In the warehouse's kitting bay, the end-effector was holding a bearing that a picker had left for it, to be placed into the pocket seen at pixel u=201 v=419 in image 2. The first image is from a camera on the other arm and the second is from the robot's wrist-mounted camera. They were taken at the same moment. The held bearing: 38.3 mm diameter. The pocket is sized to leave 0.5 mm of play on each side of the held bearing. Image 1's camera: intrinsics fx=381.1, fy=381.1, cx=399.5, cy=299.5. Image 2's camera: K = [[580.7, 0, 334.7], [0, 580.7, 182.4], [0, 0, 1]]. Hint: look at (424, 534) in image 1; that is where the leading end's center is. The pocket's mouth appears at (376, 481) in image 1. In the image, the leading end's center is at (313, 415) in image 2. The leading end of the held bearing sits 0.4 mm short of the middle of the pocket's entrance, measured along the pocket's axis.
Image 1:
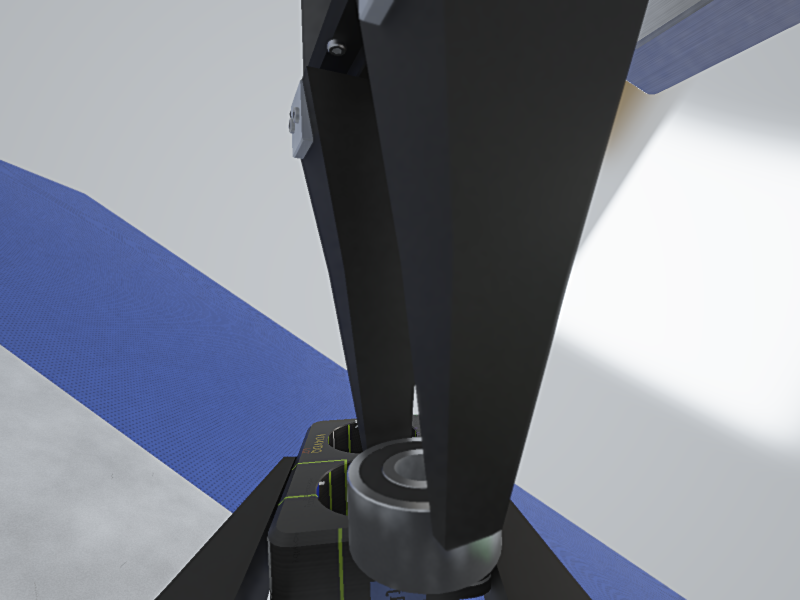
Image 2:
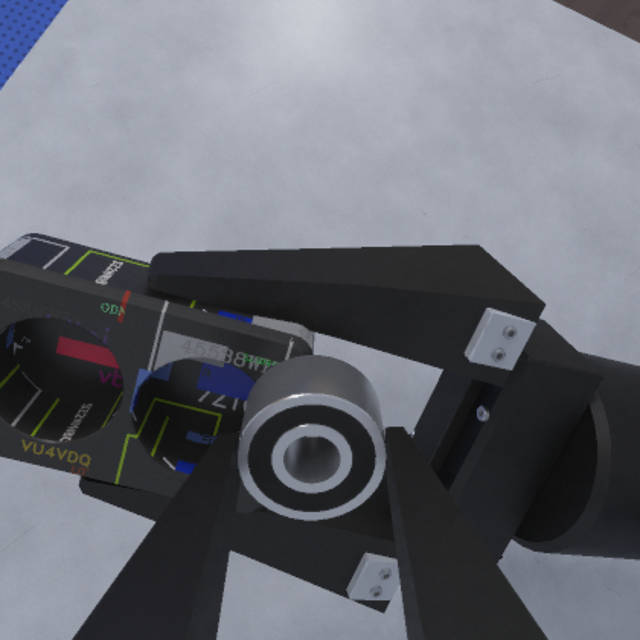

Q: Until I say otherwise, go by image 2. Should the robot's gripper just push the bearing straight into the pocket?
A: Not yet. Shift the bearing 30.9 mm to the left and 7.7 mm away from the viewer. Then guide it straight in.
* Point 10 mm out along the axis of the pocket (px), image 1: (375, 451)
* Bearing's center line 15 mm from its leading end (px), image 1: (423, 476)
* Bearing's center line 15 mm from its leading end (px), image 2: (312, 452)
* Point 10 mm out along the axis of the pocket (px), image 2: (193, 444)
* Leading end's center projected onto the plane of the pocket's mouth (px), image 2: (313, 414)
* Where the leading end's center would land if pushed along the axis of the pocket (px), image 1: (424, 535)
